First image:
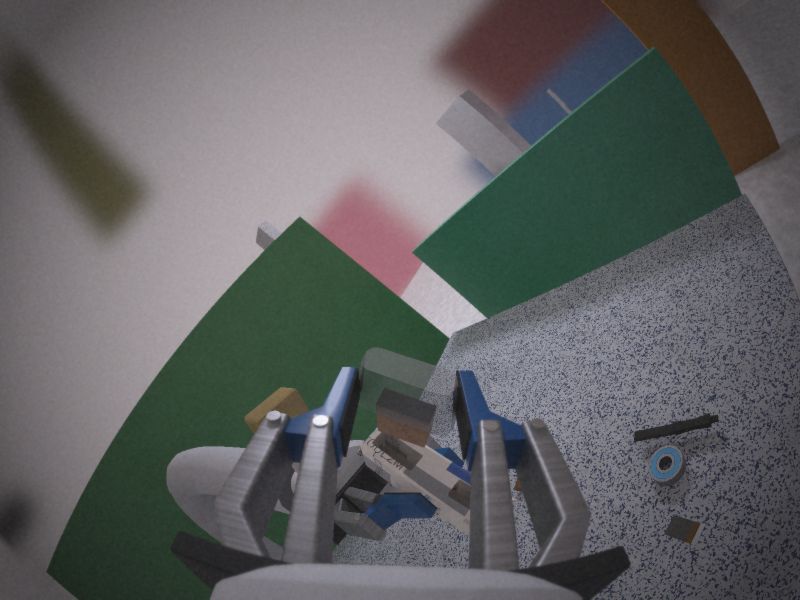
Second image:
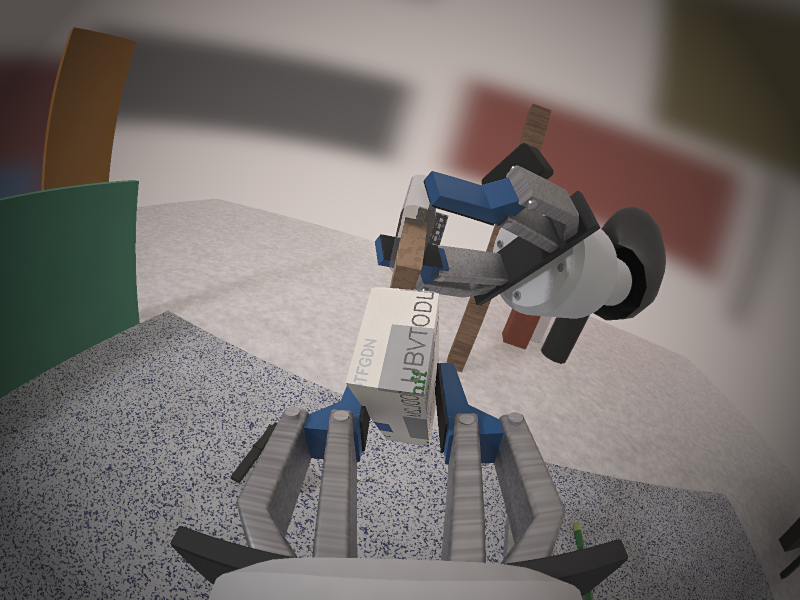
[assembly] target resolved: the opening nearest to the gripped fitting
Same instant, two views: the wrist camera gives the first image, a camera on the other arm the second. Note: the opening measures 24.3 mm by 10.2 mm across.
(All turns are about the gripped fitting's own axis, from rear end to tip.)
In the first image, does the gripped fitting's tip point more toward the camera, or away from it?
away

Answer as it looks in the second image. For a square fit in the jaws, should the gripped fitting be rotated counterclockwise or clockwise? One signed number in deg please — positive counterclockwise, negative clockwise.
-20

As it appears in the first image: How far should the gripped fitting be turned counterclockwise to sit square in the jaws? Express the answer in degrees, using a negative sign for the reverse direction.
20
